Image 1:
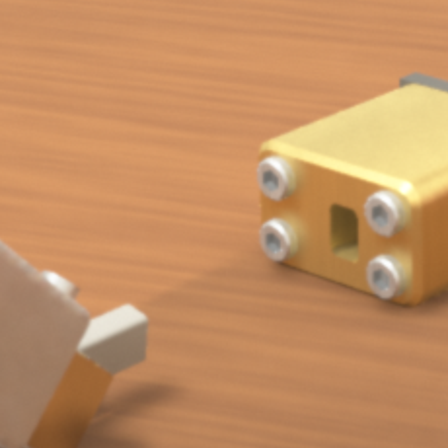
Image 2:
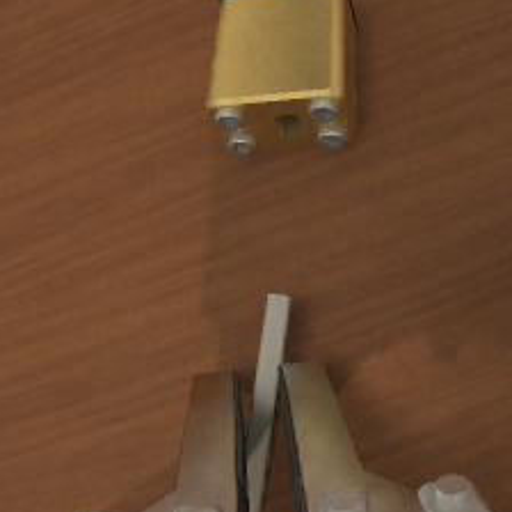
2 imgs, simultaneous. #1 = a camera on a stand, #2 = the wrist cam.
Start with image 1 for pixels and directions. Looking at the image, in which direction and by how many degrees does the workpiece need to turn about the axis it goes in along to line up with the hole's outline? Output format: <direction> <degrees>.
counterclockwise 12
